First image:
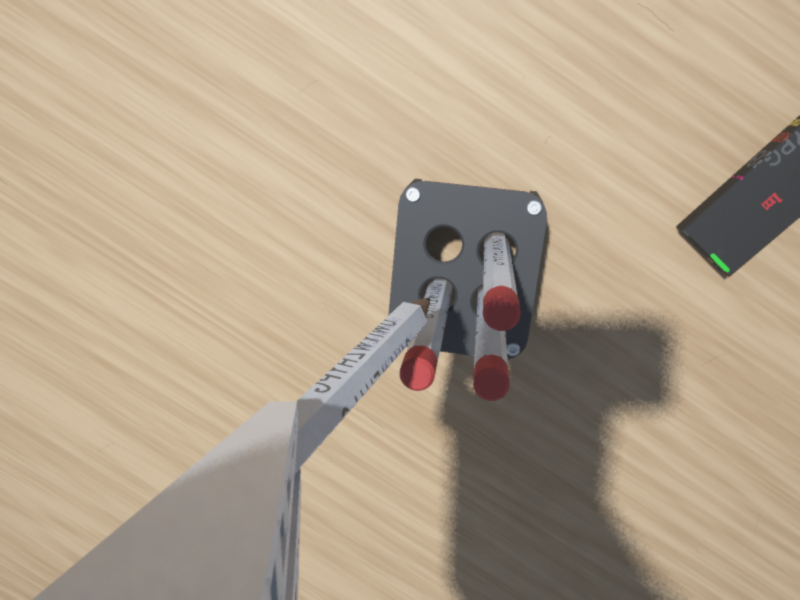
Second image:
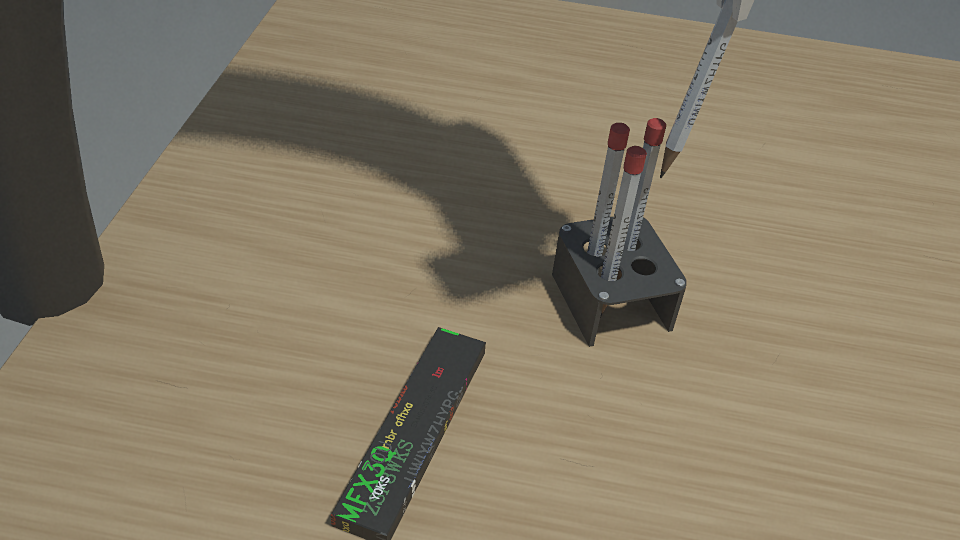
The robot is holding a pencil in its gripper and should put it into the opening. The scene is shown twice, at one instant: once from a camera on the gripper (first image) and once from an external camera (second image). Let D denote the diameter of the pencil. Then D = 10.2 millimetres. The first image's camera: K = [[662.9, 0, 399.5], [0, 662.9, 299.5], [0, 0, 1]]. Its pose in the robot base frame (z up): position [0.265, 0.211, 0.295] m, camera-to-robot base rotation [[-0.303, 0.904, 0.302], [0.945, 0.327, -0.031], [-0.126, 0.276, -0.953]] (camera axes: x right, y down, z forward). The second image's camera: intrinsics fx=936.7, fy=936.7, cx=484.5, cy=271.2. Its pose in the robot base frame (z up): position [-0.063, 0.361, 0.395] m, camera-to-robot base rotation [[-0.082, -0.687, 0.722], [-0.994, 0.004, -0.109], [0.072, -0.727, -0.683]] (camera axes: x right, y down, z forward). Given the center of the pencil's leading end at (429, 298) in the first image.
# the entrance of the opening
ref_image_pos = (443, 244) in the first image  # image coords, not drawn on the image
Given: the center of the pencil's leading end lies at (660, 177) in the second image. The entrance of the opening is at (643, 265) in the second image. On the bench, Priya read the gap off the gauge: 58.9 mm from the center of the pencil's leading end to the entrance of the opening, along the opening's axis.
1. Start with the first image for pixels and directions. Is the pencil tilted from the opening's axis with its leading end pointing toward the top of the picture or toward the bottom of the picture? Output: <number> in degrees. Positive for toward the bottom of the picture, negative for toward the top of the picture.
-1
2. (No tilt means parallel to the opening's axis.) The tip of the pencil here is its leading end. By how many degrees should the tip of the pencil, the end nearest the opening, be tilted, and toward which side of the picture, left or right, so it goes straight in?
11° to the left
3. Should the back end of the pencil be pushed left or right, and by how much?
Right, 11°
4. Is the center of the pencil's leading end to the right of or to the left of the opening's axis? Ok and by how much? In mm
left, 0.7 mm
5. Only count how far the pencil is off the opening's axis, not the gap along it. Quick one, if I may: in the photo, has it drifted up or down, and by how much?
Down, 5.5 mm
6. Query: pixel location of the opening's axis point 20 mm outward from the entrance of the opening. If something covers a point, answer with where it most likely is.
(440, 255)
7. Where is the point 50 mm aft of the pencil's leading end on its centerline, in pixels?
(373, 356)
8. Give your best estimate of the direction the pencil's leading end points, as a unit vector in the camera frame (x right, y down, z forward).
[0.31, -0.28, 0.91]
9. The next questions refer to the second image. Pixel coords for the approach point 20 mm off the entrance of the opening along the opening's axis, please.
(650, 239)
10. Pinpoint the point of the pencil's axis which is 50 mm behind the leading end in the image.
(695, 95)
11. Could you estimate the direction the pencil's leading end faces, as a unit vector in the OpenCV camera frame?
[-0.24, 0.77, 0.60]
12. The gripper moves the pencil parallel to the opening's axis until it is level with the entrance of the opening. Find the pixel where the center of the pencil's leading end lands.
(640, 259)
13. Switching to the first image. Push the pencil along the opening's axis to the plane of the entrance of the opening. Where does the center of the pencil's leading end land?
(441, 258)
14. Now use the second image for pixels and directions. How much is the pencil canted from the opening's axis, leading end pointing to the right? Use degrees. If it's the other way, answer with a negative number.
-8
